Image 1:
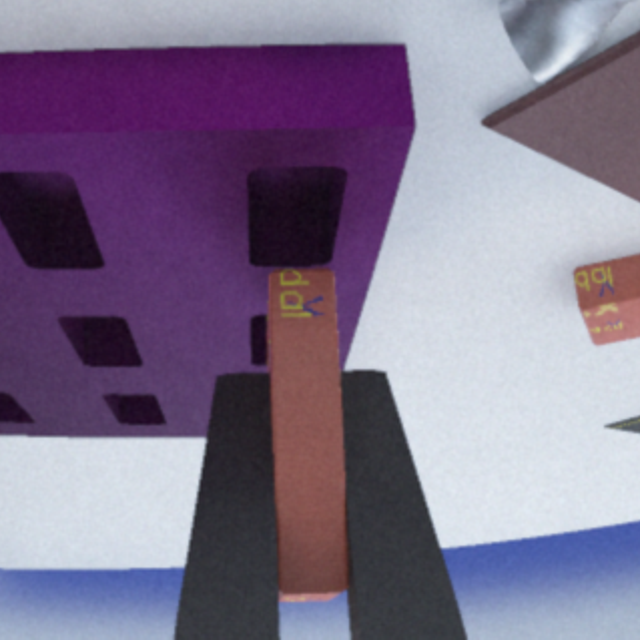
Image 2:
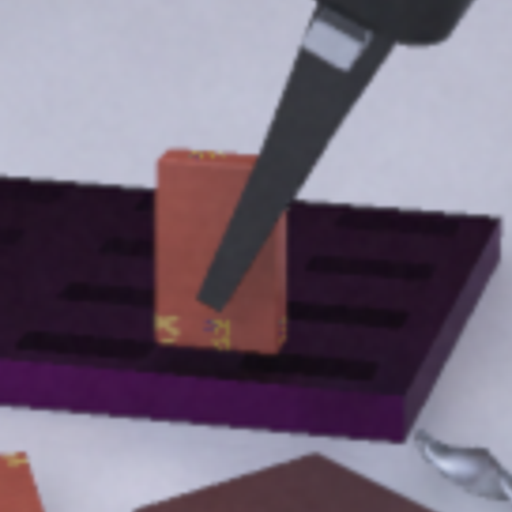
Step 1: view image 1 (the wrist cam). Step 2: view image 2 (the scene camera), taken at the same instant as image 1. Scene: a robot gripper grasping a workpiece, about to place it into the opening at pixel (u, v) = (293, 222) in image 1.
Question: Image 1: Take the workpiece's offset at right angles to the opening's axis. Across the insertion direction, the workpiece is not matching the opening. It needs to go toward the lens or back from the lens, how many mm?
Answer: Toward the lens, 17.4 mm.
